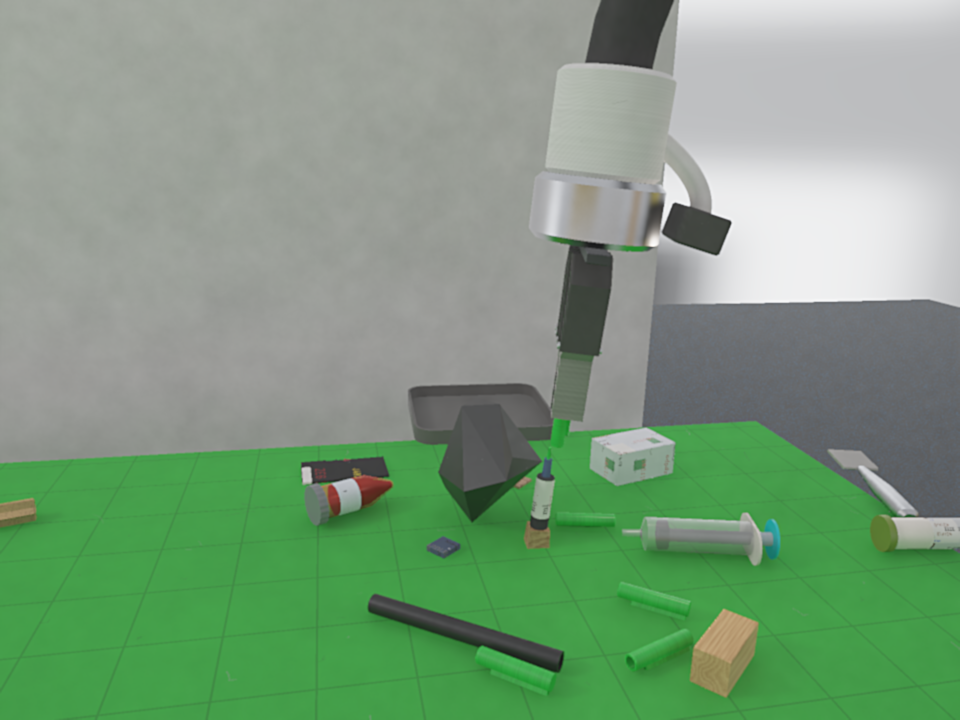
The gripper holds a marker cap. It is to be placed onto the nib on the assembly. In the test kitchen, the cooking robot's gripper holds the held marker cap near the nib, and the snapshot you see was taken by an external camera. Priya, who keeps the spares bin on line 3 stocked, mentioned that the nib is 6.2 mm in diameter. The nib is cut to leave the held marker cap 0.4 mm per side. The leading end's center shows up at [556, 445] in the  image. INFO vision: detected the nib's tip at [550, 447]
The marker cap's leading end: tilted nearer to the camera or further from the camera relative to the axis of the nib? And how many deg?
Further, 2 degrees

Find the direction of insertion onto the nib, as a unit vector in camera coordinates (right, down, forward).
[-0.11, 0.96, 0.27]

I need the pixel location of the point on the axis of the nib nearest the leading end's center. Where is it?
[550, 444]

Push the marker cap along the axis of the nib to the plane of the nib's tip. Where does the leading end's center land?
[556, 447]
